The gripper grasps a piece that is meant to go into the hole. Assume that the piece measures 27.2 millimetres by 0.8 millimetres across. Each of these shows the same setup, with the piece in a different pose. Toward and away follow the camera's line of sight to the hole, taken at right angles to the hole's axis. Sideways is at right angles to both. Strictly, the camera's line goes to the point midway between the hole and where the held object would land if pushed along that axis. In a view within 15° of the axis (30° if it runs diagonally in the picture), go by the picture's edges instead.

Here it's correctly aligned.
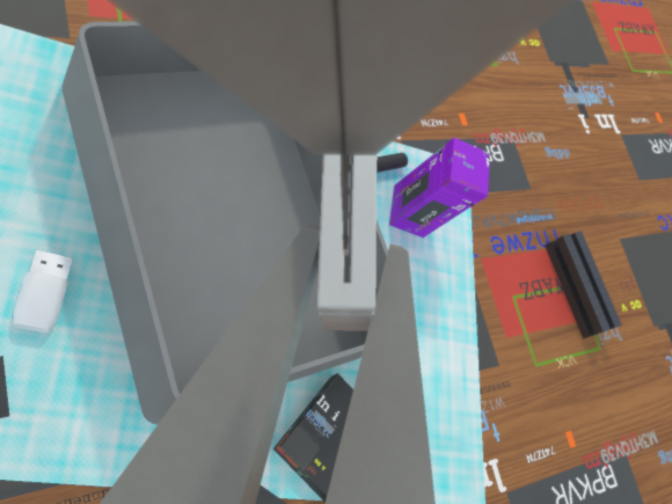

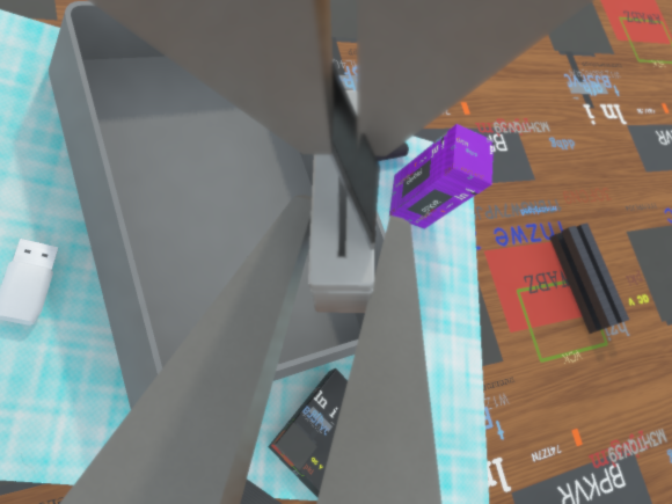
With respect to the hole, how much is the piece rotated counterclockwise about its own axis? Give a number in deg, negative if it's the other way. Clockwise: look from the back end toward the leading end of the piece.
23.1
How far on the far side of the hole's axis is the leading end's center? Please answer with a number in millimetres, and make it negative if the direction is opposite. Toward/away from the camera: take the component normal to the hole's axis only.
-0.2
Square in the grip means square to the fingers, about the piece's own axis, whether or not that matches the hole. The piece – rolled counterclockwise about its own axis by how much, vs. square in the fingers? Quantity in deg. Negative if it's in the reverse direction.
23.1
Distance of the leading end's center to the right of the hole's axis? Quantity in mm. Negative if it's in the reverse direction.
0.0
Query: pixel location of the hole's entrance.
[343, 181]

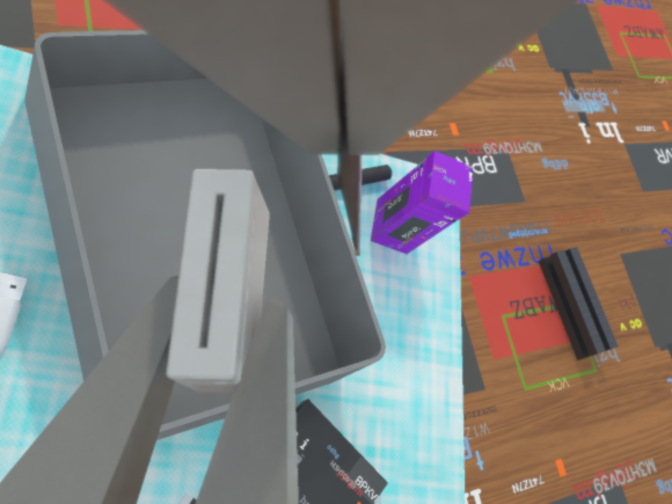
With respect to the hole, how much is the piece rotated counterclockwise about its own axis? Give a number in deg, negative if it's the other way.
0.9
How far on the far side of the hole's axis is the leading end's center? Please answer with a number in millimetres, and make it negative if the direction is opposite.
4.1
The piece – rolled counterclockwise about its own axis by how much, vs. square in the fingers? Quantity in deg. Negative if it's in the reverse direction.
0.0
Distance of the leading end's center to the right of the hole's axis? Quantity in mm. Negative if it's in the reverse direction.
29.5
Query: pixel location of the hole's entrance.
[211, 267]

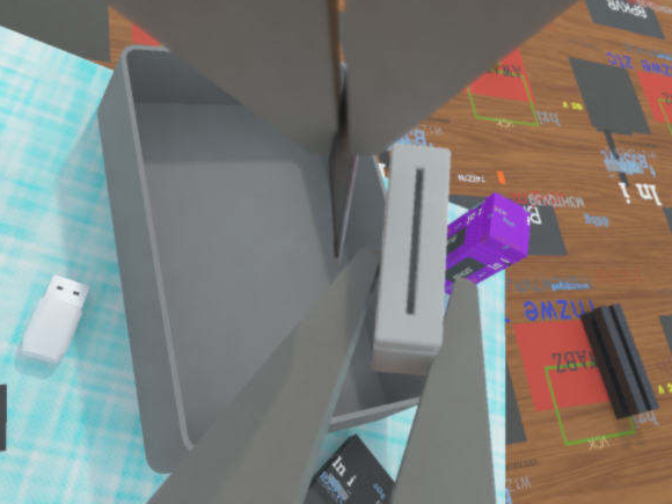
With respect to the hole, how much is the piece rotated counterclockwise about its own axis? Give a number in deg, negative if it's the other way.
-2.9
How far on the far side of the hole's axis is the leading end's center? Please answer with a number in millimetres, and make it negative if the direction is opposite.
5.9
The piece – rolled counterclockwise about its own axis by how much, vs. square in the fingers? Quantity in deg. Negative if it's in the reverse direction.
-7.5
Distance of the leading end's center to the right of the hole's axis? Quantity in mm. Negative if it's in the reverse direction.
-12.3
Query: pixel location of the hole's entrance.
[415, 237]

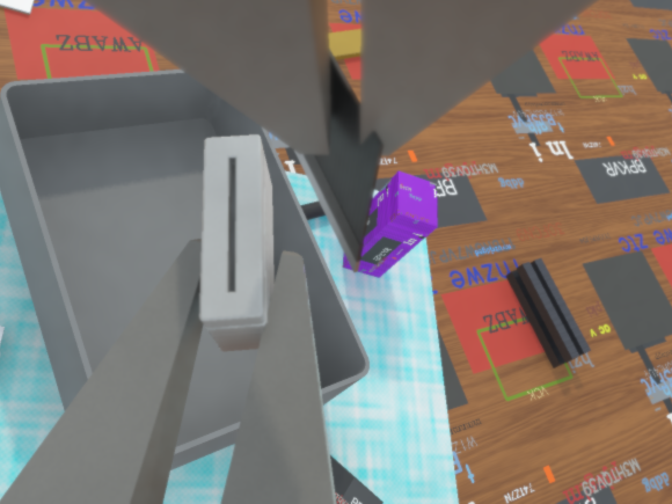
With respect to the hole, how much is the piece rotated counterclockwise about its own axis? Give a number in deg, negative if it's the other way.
20.2
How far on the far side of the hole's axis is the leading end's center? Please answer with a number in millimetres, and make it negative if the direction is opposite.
-6.8
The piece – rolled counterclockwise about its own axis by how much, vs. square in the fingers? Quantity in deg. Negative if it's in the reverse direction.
25.6
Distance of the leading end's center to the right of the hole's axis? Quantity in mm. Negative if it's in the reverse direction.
16.9
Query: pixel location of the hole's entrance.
[231, 221]

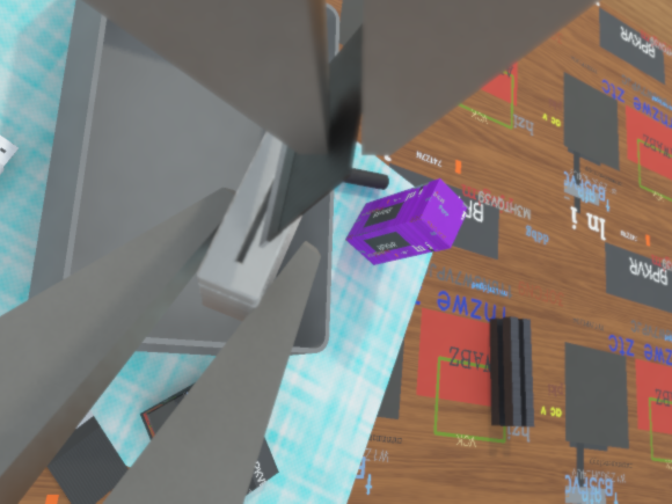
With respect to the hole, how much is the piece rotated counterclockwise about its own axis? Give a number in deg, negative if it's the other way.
11.4
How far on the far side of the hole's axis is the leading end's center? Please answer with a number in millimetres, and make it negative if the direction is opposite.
2.2
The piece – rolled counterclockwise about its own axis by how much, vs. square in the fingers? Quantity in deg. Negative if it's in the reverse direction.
-8.5
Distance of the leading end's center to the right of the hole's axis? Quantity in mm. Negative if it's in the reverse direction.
0.6
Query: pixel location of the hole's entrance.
[271, 192]
